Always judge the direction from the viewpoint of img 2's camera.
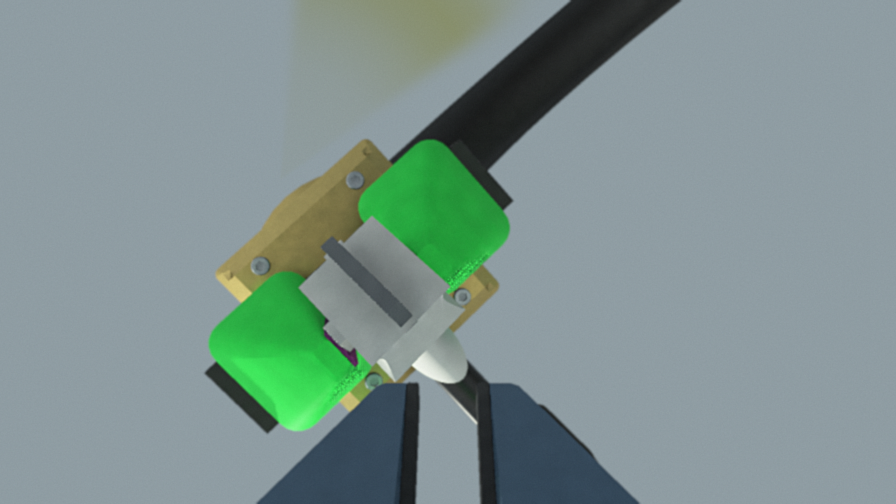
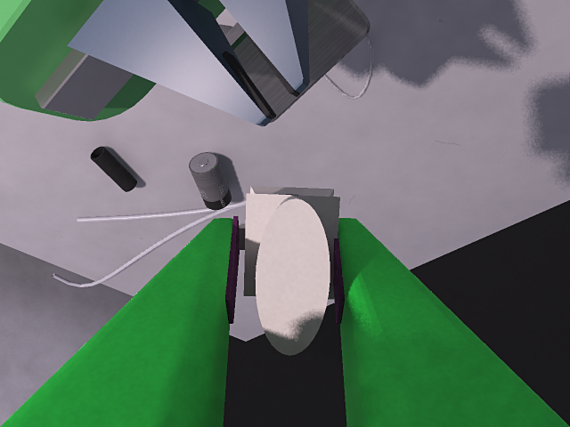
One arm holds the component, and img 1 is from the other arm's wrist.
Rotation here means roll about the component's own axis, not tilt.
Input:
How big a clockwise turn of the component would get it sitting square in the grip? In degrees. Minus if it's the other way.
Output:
-2

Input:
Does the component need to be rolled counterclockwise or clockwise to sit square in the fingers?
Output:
counterclockwise

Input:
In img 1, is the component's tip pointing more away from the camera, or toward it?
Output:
toward
